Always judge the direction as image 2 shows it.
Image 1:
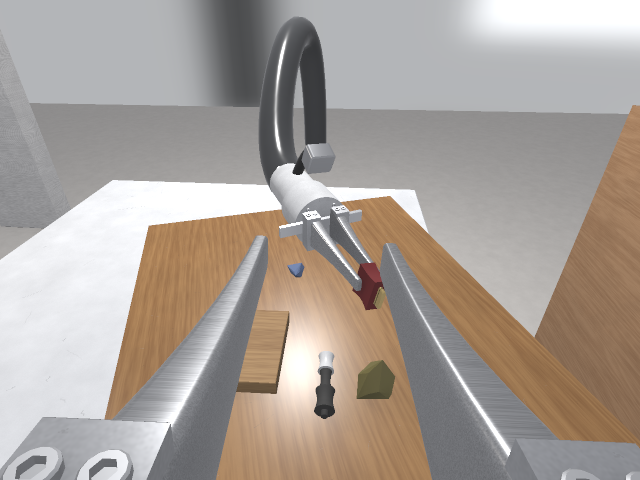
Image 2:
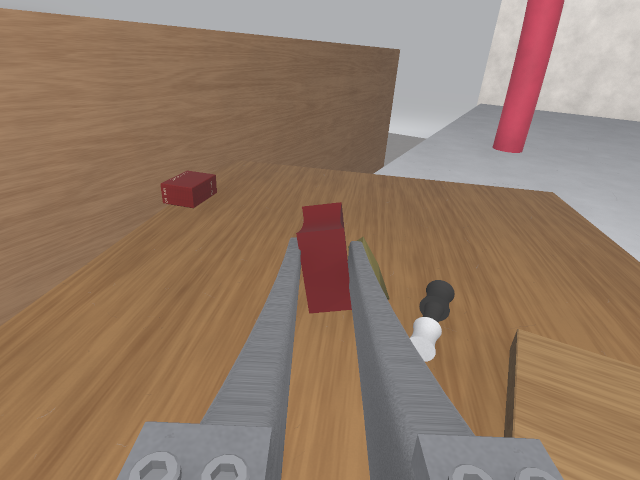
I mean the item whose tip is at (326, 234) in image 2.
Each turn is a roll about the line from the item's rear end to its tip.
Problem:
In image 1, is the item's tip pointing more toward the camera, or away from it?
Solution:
toward
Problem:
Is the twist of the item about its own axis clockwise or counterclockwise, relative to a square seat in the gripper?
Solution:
counterclockwise
